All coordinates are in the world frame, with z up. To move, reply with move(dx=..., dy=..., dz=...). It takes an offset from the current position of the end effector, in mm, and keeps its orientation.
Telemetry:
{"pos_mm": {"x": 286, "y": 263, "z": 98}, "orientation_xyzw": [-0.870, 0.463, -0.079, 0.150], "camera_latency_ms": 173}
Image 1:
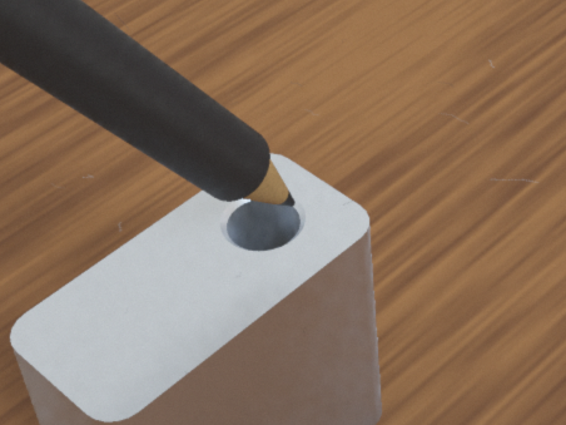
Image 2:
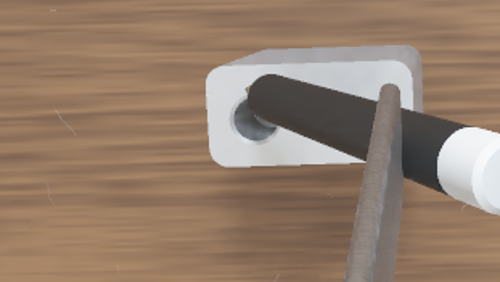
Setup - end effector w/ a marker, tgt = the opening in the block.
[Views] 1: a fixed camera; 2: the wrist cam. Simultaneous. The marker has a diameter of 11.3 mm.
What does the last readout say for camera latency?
173 ms

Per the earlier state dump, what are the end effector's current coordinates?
{"x": 286, "y": 263, "z": 98}
